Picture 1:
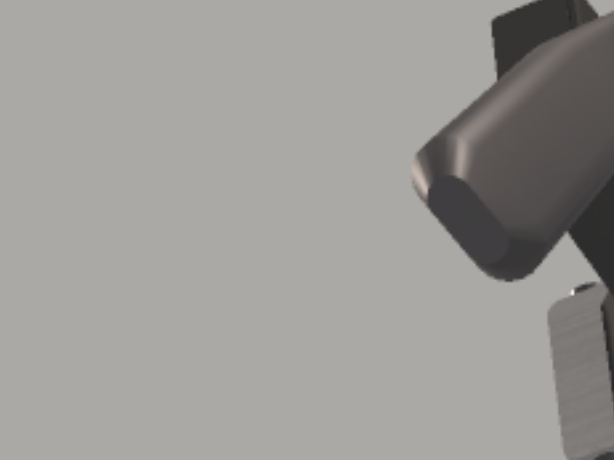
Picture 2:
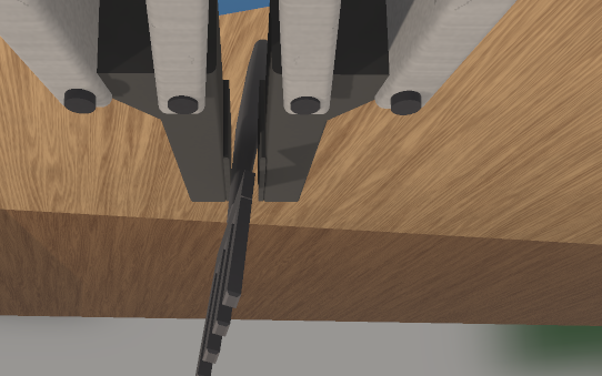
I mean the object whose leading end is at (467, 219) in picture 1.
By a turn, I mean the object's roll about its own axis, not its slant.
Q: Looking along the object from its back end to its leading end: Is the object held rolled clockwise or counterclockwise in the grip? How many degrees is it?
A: clockwise, 17°
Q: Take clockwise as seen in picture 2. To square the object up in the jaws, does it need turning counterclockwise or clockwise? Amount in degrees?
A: counterclockwise, 17°
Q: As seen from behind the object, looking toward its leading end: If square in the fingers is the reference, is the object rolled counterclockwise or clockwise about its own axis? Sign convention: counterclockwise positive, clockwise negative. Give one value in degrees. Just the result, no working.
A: -17
